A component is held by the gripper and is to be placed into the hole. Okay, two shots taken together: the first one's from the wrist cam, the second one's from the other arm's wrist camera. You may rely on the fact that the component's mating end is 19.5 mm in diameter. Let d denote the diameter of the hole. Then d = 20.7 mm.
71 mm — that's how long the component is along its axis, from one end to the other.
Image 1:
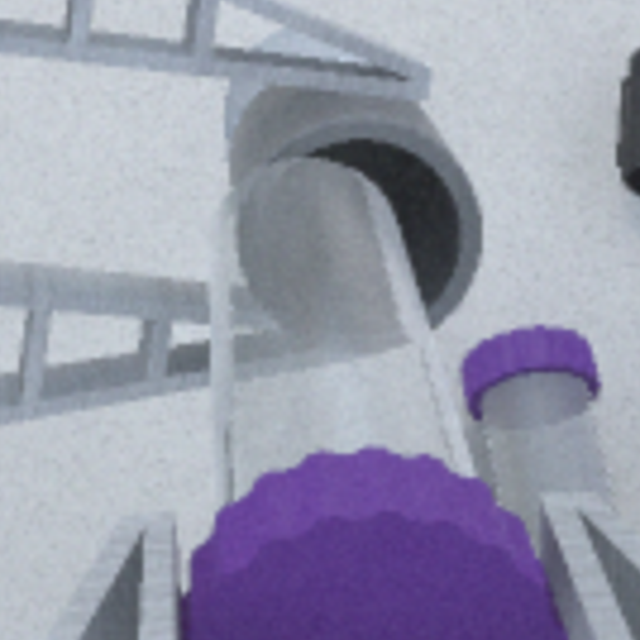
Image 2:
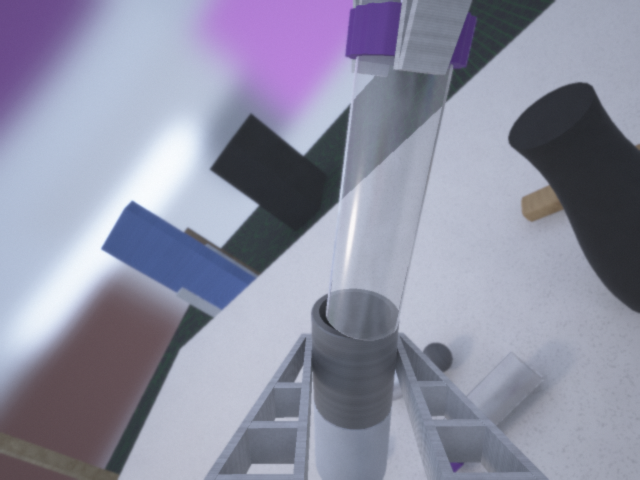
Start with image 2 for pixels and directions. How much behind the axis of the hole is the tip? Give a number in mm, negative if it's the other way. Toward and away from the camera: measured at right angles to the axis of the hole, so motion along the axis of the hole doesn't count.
-5.6
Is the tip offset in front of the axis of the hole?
yes
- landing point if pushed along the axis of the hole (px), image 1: (302, 241)
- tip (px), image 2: (361, 319)
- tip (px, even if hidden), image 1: (303, 244)
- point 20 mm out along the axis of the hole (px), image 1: (382, 298)
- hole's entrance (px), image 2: (354, 310)
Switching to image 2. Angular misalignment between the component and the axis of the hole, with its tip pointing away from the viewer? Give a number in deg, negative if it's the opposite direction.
-1
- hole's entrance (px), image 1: (360, 238)
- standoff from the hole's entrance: 1.1 mm
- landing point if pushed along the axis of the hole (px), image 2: (361, 323)
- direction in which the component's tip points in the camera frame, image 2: [-0.09, 0.92, 0.38]
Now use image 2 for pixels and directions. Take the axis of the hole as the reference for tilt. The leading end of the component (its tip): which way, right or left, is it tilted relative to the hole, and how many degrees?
Left, 6°
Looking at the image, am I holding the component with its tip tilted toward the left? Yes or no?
Yes
